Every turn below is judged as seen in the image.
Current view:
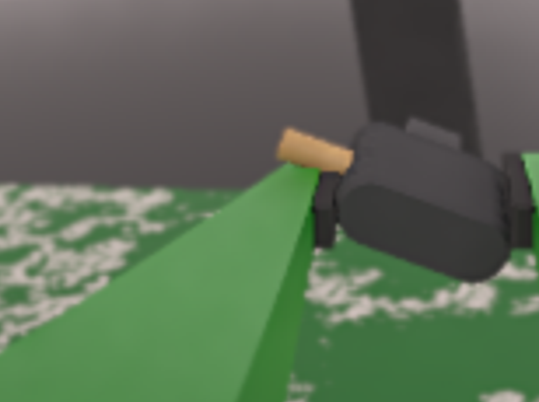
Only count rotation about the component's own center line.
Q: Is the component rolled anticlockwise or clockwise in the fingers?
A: clockwise
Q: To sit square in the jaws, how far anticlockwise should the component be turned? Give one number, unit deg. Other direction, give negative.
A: 21
